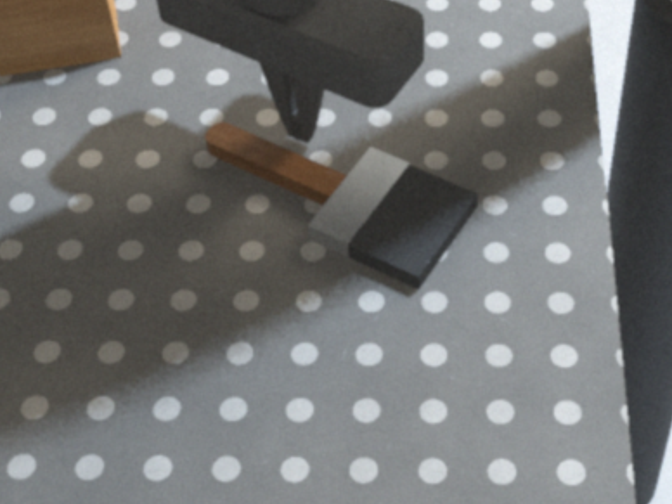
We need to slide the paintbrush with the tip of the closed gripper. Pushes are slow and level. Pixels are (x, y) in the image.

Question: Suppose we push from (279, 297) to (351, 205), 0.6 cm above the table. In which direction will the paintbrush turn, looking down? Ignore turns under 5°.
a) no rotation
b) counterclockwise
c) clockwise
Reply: a
